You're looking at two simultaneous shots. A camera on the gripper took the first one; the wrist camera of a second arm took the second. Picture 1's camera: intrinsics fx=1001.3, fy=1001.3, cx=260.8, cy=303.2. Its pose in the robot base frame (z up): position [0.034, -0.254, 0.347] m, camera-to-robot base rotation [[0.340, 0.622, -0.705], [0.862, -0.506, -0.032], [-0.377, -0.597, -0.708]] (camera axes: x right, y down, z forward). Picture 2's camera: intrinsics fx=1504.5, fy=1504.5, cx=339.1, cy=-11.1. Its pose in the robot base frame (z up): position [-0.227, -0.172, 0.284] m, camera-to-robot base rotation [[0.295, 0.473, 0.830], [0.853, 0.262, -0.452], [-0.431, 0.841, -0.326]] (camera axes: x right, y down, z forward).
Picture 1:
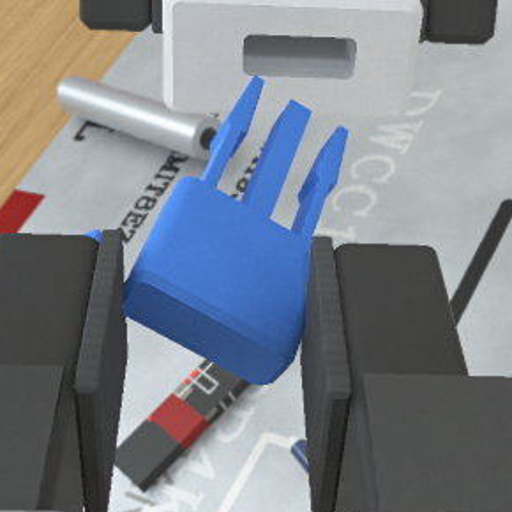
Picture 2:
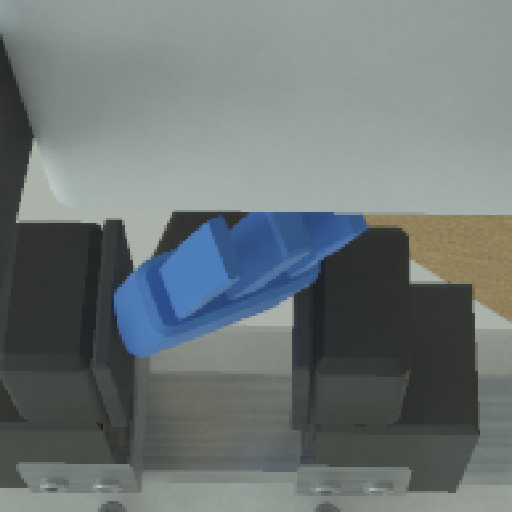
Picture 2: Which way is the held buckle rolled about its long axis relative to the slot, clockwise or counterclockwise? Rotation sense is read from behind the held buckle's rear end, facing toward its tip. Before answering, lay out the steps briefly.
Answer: Across its tip, its midline runs from [277, 195] to [300, 253]
Matched to the slot, that would run from [290, 194] to [288, 255]
So it's rolled about 25° clockwise
Final answer: clockwise

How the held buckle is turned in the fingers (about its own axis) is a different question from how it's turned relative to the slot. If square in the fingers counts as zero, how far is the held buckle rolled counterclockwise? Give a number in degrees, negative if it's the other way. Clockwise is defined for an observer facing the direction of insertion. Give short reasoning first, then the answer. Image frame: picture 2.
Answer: Across its tip, its midline runs from [277, 195] to [300, 253]
Square in the fingers, that would run from [289, 193] to [288, 255]
So it's rolled about 23° clockwise
Final answer: -23

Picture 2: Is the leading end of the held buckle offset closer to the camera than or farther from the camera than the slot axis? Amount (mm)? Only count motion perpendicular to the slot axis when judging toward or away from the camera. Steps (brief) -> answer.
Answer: Picture 2: tip at [289, 224], slot at [314, 113]
Picture 1: tip at [292, 117], slot at [299, 57]
Let g be the gap along the axis, d the offset away from picture 2's camera, and s the offset to the right in picture 2
s ≈ -2.2 mm
In picture 2 it looks 11.6 mm out along the axis: 0.45 g - 0.89 d - 0.02 s = 11.6
In picture 1 it looks 8.6 mm out along the axis: 0.43 g + 0.89 d + 0.15 s = 8.6
Solving: g = 23.3 mm, d = -1.2 mm
Final answer: closer, 1.2 mm

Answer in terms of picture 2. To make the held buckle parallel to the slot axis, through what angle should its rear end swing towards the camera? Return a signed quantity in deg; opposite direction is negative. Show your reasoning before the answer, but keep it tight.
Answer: Tip at [289, 224]
30 mm back along its center line: [222, 278]
If it were straight, that would be at [288, 320]
The difference has a component of 36.6 px farther from the camera
At about 7.94 px/mm, that's 36.6 / 7.94 = 4.6 mm
Its rear end leans asin(4.6 / 30) = 9° that way, so its tip points closer to the camera
Final answer: 9

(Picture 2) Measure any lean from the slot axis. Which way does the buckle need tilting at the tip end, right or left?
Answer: Left

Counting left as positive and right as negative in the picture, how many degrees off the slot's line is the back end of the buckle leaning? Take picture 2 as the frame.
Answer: 16°
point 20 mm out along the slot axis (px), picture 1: [305, 114]
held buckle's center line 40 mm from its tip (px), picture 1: [214, 308]
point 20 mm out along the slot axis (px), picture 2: [311, 200]
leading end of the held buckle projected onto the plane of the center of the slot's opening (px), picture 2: [289, 124]
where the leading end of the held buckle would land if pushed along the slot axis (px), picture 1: [286, 49]
